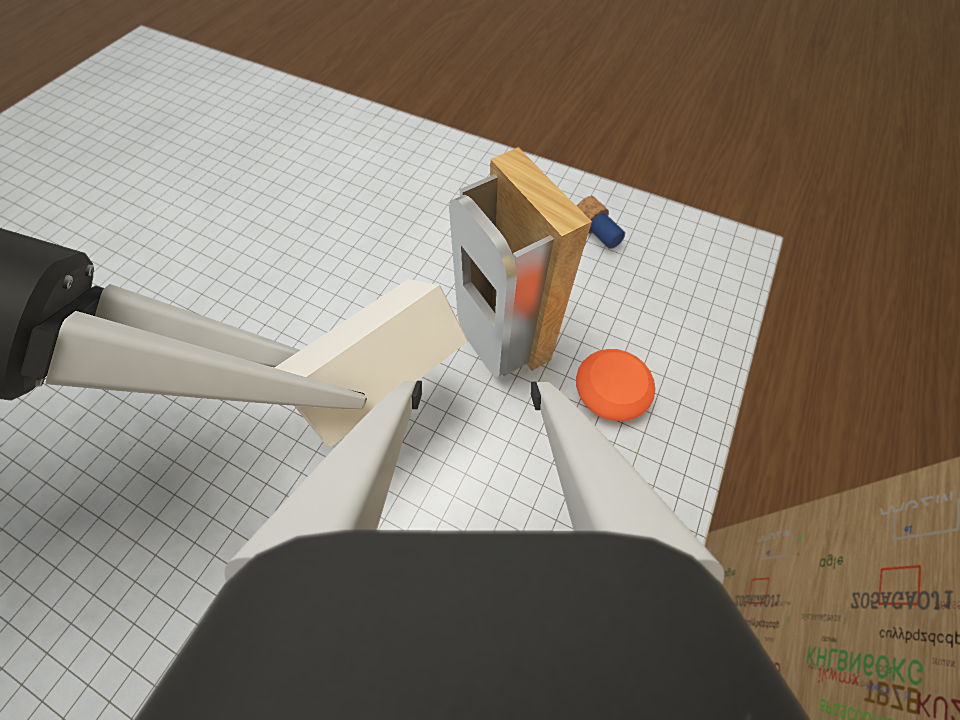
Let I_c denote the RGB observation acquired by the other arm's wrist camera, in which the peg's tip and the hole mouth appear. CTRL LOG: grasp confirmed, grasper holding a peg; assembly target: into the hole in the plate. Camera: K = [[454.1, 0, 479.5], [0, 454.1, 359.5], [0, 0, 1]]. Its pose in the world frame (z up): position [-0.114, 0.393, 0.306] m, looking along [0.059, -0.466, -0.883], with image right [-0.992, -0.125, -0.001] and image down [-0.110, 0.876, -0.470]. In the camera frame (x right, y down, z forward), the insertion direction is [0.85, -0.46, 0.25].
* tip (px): [438, 308]
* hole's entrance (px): [478, 287]
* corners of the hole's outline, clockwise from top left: [460, 244], [496, 290], [494, 328], [463, 285]
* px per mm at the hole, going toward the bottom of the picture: 1.7
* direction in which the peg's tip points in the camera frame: [0.73, -0.59, 0.35]
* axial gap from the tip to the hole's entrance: 27.0 mm
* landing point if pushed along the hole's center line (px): [478, 289]
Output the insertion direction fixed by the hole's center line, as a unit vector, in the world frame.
[-0.78, -0.63, 0.00]
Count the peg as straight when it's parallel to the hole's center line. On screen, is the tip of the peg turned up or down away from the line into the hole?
up
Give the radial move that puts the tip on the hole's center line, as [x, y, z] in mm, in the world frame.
[0.0, -0.1, 1.0]
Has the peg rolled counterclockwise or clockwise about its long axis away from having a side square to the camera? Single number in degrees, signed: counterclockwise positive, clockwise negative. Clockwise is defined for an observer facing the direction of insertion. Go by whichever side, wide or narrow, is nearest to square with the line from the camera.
-23
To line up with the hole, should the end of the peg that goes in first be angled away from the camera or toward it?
toward
